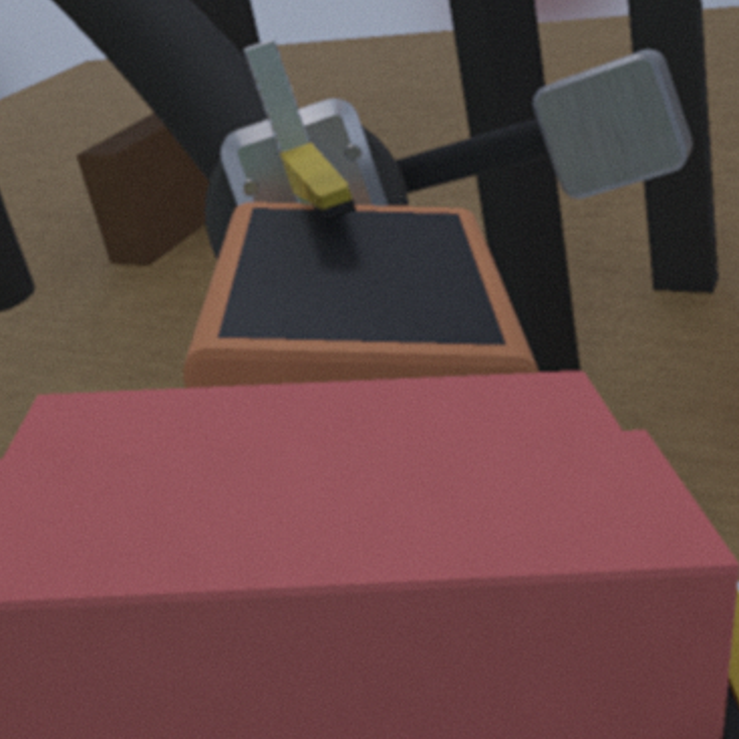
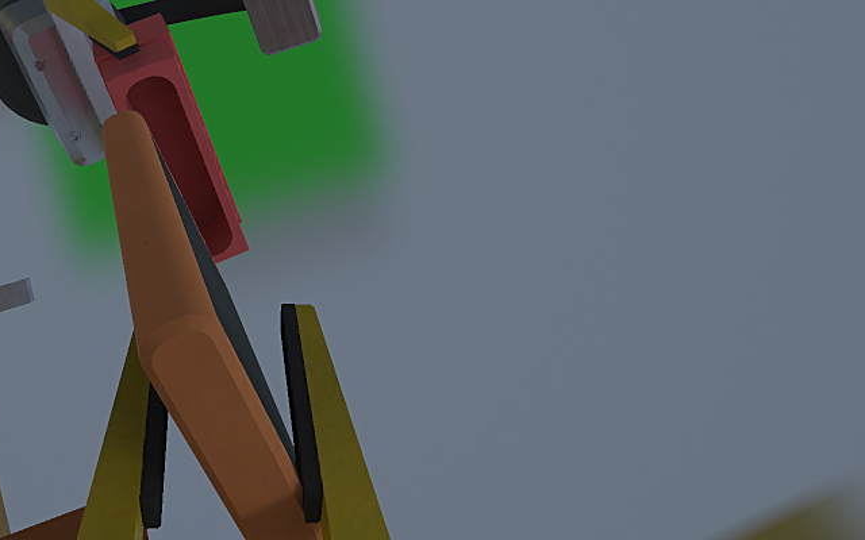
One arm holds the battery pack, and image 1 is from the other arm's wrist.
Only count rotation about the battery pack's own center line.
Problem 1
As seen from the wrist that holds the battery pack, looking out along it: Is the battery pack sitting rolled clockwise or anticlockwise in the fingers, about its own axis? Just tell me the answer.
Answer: Anticlockwise
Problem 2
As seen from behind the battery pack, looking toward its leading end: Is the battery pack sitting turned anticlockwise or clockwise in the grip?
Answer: Anticlockwise
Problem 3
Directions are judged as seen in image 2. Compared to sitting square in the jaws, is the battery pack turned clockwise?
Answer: No
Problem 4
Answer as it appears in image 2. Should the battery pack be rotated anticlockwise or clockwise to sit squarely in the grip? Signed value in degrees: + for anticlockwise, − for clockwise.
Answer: -21
